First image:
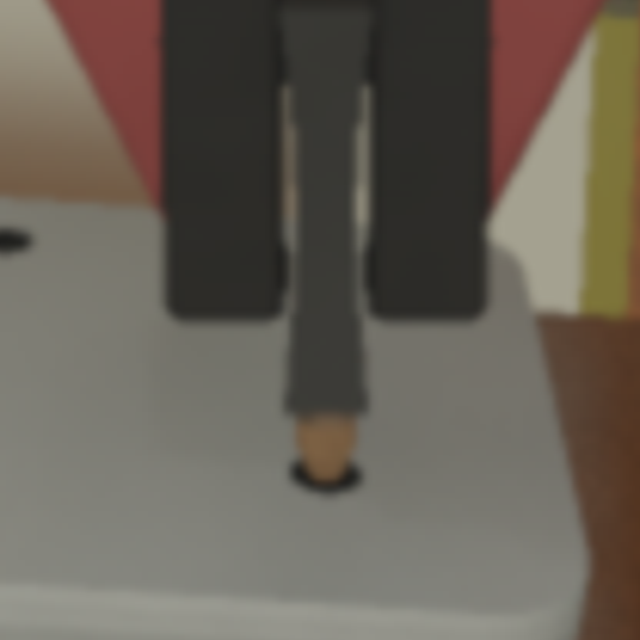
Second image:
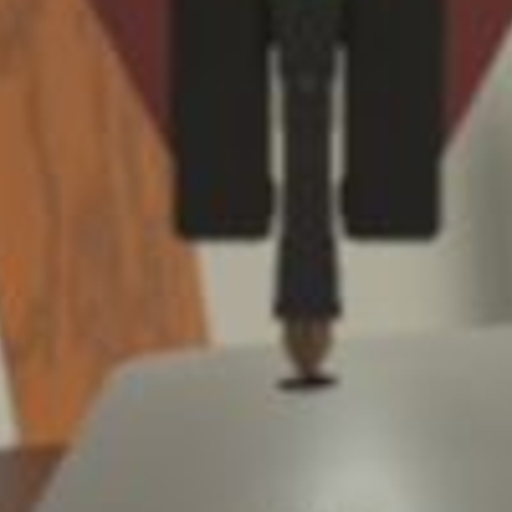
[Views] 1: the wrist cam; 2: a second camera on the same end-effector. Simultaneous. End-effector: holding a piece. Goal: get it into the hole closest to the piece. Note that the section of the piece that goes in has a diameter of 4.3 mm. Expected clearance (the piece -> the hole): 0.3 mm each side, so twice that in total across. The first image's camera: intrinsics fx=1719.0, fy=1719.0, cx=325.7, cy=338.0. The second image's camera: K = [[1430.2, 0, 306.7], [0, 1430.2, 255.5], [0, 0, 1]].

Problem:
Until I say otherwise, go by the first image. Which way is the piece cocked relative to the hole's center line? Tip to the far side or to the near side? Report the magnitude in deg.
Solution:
near side, 9 degrees
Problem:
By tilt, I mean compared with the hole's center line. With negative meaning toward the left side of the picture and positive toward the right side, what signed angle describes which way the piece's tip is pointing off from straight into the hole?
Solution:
+5°
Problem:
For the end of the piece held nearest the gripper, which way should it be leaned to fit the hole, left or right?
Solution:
right
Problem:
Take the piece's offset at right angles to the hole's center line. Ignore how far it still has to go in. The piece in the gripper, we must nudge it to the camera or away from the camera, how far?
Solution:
Away from the camera, 1.3 mm.
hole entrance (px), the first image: [325, 473]
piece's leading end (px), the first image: [326, 475]
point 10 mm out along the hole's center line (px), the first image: [336, 346]
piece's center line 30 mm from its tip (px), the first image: [326, 35]
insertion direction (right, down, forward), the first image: [-0.08, 0.88, 0.47]
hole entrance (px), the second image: [307, 382]
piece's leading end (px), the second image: [307, 370]
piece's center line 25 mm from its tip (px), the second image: [307, 69]
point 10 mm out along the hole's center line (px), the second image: [298, 262]
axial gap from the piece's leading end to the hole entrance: 0.7 mm
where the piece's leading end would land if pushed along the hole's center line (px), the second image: [307, 378]
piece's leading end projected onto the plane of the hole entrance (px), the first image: [325, 483]
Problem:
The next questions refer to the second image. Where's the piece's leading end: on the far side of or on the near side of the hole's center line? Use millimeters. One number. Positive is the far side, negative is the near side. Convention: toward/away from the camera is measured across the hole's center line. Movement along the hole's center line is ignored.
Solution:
1.3
